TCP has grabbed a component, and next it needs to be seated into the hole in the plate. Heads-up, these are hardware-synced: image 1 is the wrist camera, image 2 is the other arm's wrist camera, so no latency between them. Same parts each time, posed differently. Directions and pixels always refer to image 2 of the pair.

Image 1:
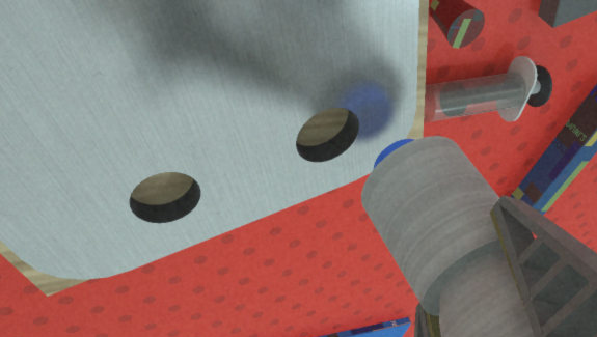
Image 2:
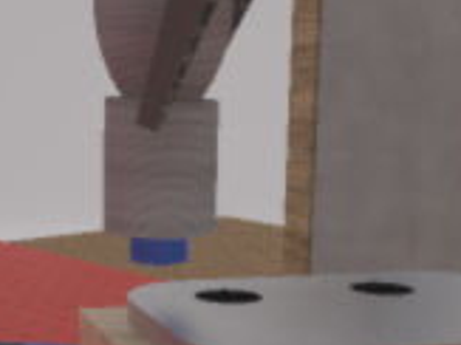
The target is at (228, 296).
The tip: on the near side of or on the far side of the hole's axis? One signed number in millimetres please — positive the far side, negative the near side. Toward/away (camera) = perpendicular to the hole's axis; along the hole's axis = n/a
+3.5
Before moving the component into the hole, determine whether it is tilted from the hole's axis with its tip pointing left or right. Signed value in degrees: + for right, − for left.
0

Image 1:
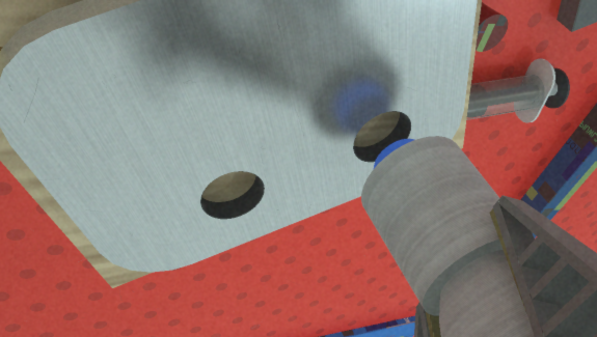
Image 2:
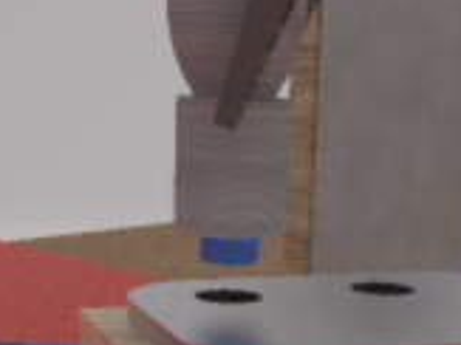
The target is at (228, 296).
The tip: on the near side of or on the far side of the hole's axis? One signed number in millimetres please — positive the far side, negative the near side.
0.0
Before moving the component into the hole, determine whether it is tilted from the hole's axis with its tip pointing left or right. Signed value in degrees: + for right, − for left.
0
